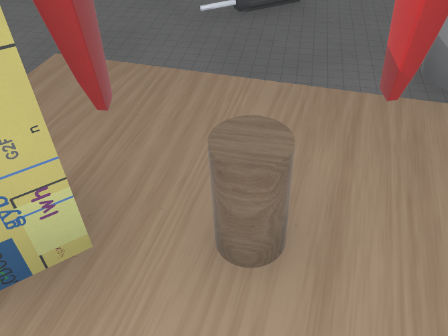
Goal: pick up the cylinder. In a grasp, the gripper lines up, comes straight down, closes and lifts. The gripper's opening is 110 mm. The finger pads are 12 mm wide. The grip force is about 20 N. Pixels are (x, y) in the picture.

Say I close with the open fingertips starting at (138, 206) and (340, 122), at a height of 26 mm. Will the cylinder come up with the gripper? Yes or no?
No
